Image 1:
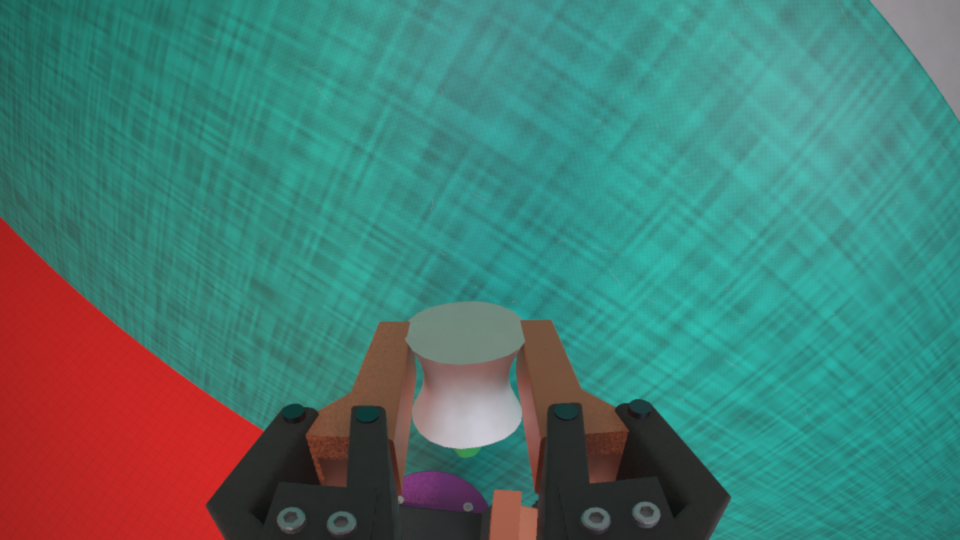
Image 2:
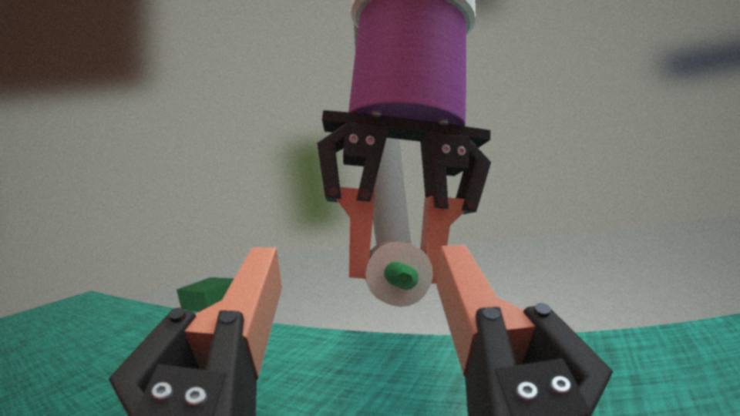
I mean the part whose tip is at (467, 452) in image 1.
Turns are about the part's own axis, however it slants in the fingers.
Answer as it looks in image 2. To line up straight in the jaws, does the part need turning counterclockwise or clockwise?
Counterclockwise

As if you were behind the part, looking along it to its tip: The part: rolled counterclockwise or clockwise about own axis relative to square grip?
Counterclockwise

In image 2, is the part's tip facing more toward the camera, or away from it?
Toward
